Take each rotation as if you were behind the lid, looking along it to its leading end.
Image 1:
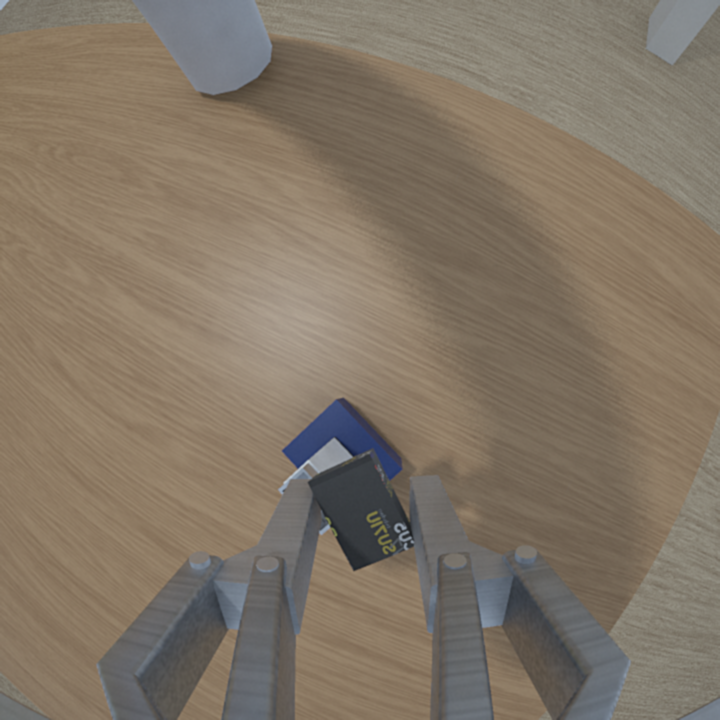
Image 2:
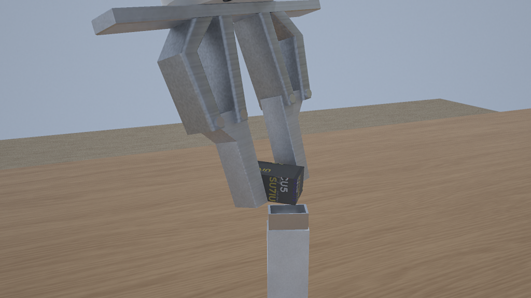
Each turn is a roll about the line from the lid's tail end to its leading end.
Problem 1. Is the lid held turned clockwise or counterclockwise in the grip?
counterclockwise

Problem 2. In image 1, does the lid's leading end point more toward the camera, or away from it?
away

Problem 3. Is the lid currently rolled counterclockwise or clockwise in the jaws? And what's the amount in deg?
24° counterclockwise
